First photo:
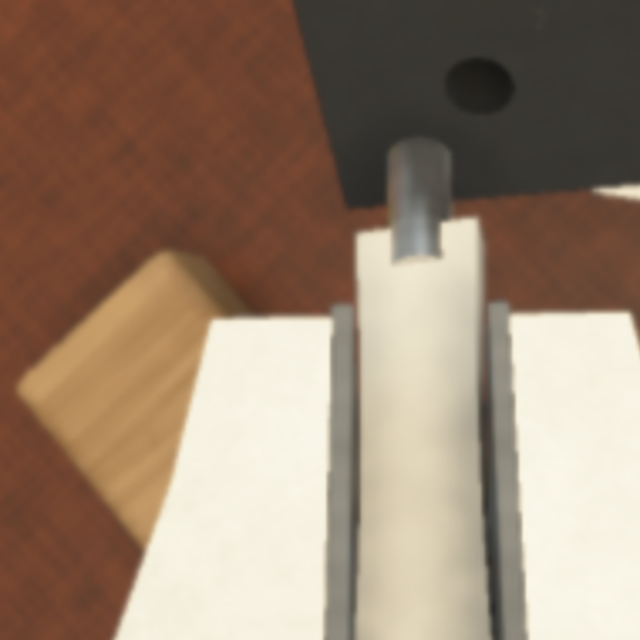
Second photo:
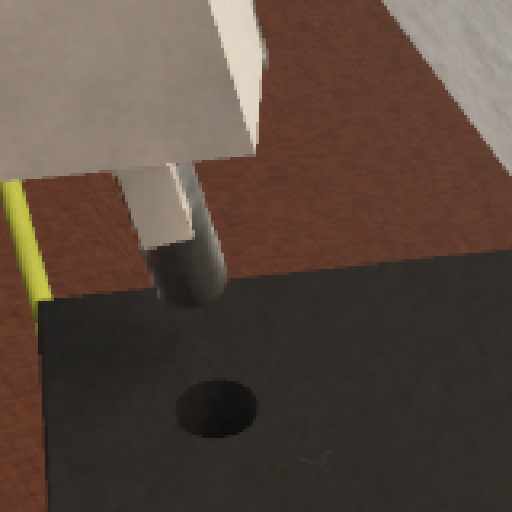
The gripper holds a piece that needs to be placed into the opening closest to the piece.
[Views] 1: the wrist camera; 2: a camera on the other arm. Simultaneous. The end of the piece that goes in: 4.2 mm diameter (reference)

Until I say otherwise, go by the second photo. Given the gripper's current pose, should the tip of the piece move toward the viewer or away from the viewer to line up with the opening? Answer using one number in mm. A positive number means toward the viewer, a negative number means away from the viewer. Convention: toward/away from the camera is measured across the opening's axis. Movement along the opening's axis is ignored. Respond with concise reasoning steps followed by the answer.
The second photo: leading end at (192, 282), opening at (216, 408)
The first photo: leading end at (418, 157), opening at (479, 86)
Let g be the gap along the axis, d the offset away from the second photo's camera, and s the offset to the right in the second photo
s ≈ -0.7 mm
In the second photo it looks 7.2 mm out along the axis: 0.71 g + 0.71 d = 7.2
In the first photo it looks -3.4 mm across the axis (right is positive): -0.97 d - 0.23 s = -3.4
Solving: g = 6.5 mm, d = 3.7 mm
So: +3.7
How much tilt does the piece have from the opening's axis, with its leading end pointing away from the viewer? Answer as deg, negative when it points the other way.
+5
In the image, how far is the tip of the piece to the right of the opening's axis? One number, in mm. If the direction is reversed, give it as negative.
-0.7
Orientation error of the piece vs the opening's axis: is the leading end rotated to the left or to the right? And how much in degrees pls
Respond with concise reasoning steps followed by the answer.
Leading end at (192, 282)
10 mm back along its center line: (147, 154)
If it were straight, that would be at (178, 139)
The difference has a component of 31.4 px to the left
At about 19.18 px/mm, that's 31.4 / 19.18 = 1.6 mm
Its tail end leans asin(1.6 / 10) = 9° that way, so its leading end points to the right
So: right, 9 degrees
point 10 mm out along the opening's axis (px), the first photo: (468, 179)
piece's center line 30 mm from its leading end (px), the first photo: (425, 557)
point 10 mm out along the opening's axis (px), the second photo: (204, 277)
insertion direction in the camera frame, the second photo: [0.01, 0.71, 0.71]
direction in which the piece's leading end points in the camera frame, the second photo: [0.16, 0.62, 0.76]
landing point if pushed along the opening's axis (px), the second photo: (200, 366)
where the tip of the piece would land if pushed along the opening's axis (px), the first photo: (427, 98)
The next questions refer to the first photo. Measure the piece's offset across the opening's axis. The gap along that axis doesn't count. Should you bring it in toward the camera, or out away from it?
In toward the camera
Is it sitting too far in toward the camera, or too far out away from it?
Too far out away from it
